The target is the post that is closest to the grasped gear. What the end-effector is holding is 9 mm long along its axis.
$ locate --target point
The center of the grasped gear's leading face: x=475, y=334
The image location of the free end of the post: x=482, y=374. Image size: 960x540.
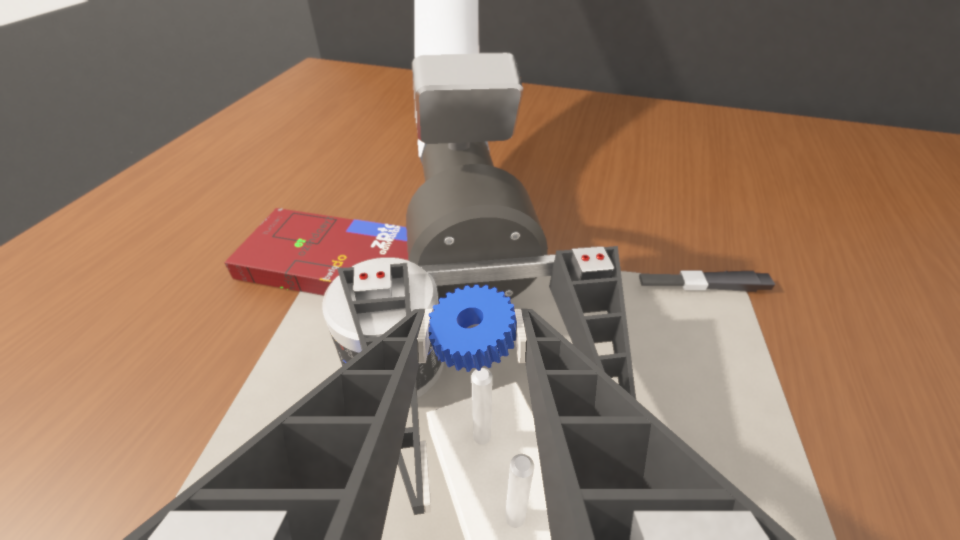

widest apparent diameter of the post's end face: 13 px
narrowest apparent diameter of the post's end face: 11 px
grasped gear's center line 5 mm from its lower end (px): x=472, y=325
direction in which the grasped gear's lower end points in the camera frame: [0.18, 0.71, 0.68]
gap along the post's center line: 28.9 mm
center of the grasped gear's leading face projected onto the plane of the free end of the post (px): x=476, y=382
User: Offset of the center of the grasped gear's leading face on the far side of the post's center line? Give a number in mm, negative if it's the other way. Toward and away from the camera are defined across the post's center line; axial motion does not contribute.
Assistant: -3.3
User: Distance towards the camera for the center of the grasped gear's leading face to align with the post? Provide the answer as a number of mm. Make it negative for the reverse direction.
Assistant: -3.3
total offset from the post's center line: 4.1 mm
